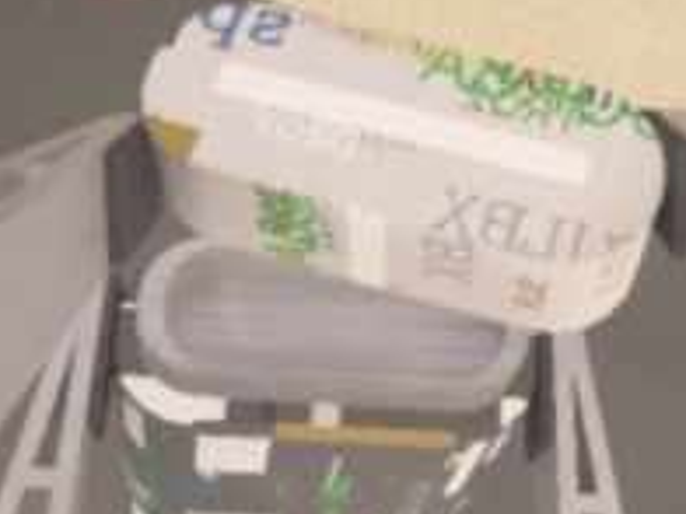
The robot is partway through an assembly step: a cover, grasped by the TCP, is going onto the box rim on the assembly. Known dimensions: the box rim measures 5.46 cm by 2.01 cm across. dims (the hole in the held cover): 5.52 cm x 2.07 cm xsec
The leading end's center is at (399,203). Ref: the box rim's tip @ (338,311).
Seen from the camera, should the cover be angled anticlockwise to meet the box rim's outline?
Yes
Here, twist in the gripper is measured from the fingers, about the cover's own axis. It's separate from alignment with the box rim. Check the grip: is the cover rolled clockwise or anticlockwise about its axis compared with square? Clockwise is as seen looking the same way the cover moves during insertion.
clockwise
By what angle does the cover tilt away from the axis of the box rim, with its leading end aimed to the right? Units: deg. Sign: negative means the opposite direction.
8
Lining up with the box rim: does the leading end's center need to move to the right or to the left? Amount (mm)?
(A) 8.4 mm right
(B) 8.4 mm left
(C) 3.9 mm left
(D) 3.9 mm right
C
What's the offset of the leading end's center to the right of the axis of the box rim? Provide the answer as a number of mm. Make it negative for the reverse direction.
3.9
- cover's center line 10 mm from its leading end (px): (400,159)
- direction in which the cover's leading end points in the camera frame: [-0.03, 0.58, 0.82]
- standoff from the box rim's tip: 32.6 mm
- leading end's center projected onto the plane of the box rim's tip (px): (366,314)
